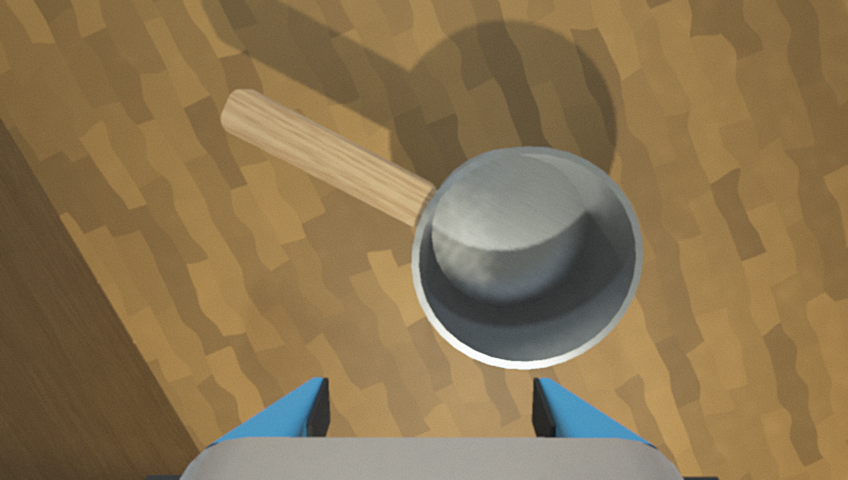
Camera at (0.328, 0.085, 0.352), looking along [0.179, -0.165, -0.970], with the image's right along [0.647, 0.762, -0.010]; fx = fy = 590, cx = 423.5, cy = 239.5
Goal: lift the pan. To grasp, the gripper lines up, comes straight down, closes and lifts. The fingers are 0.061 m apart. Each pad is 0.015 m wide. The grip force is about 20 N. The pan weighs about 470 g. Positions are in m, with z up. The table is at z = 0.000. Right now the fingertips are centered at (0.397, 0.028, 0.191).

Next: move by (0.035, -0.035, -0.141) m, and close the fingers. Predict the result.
A finger hits the pan on the way in.

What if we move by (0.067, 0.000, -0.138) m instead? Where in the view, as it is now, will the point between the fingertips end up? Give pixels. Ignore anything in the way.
(509, 357)

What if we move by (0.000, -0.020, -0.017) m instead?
(386, 406)
